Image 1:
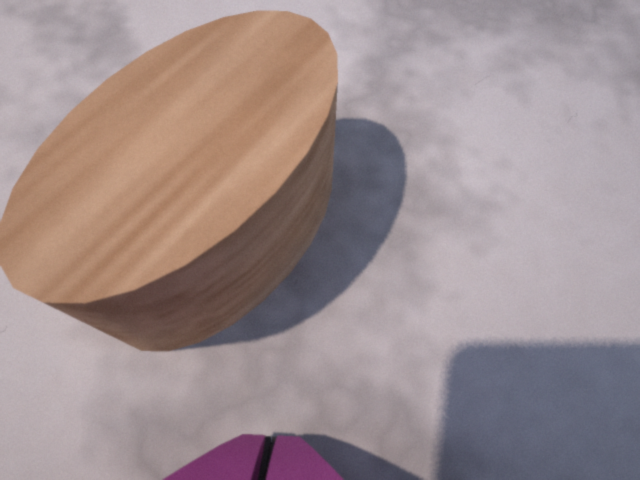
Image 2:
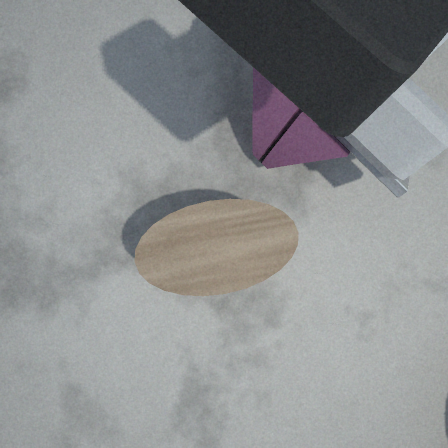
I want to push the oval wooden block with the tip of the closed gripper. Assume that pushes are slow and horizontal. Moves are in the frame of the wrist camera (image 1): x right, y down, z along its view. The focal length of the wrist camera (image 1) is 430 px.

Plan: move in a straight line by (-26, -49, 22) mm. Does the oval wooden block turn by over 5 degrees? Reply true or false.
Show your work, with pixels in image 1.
The push goes from (271, 448) to (186, 230).
In image 1, it goes mostly up.
The center of mass is at (210, 189). Projected to the push's height, it's at (222, 217).
The push's line passes left of the center of mass.
Pushing up, left of the center of mass, turns it clockwise.
Answer: true
